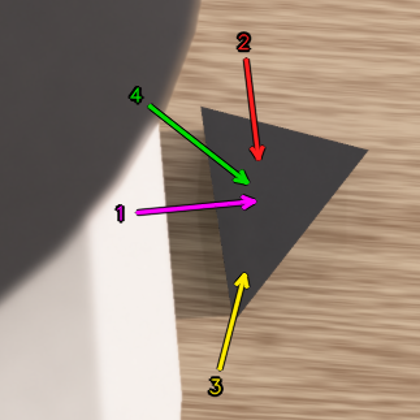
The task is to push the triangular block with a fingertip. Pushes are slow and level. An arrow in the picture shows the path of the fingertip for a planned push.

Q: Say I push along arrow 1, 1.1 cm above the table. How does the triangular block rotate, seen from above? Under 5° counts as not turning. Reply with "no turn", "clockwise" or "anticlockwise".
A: no turn
